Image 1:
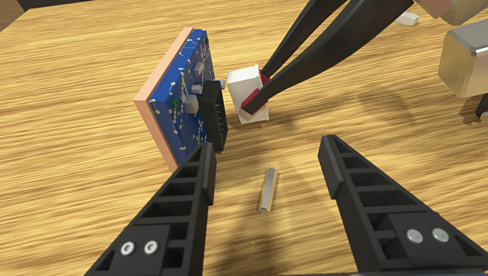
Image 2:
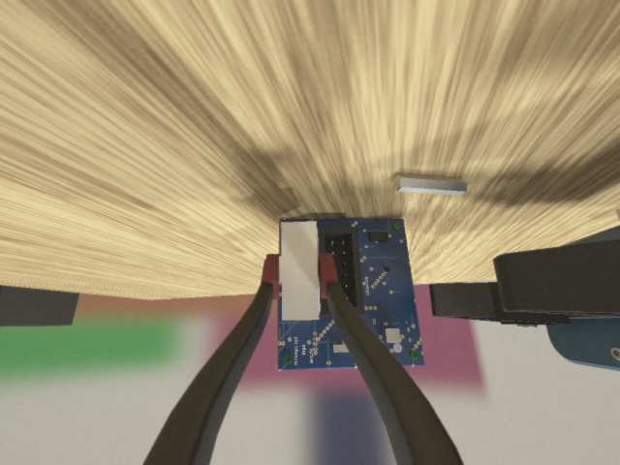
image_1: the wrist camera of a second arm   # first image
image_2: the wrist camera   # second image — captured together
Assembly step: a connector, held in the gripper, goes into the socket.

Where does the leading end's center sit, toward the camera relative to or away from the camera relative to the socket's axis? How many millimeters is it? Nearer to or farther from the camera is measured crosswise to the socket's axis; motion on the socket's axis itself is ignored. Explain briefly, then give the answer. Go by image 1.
Image 1: leading end at (234, 99), socket at (221, 118)
Image 2: leading end at (304, 270), socket at (340, 268)
Let g be the gap along the axis, d the offset away from image 1's camera, and s the offset downward in image 1
s ≈ -13.8 mm
In image 1 it looks 9.1 mm out along the axis: 0.97 g + 0.23 d + 0.01 s = 9.1
In image 2 it looks -13.5 mm across the axis (right is positive): -1.0 d + 0.02 s = -13.5
Solving: g = 6.4 mm, d = 13.2 mm
Final answer: 13.2 mm away

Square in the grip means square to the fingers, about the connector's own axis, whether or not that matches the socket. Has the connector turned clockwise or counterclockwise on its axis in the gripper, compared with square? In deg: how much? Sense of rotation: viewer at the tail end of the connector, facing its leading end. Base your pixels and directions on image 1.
1° counterclockwise

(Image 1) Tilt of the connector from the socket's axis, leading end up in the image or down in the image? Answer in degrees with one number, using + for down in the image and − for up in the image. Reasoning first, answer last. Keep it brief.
Leading end at (234, 99)
10 mm back along its center line: (247, 96)
If it were straight, that would be at (247, 99)
The difference has a component of 2.9 px up in the image
At about 1.35 px/mm, that's 2.9 / 1.35 = 2.1 mm
Its tail end leans asin(2.1 / 10) = 12° that way, so its leading end points down in the image
Final answer: 12

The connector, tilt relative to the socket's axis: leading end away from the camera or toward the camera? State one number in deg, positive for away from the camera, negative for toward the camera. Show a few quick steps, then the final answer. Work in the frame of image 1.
If it were straight, the connector would be seen about 80° from end-on
It's seen about 79° from end-on
Its tail end leans 80 - 79 = 1° toward the camera, so its leading end points away from the camera
Final answer: 1
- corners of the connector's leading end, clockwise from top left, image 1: (227, 72), (241, 112), (240, 124), (226, 83)
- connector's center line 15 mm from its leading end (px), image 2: (301, 269)
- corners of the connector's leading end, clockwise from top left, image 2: (289, 232), (317, 231), (320, 310), (290, 310)
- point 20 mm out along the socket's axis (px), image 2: (346, 259)
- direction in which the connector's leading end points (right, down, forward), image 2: [0.07, 0.15, 0.99]
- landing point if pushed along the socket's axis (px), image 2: (304, 272)
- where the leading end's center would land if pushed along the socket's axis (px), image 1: (226, 99)
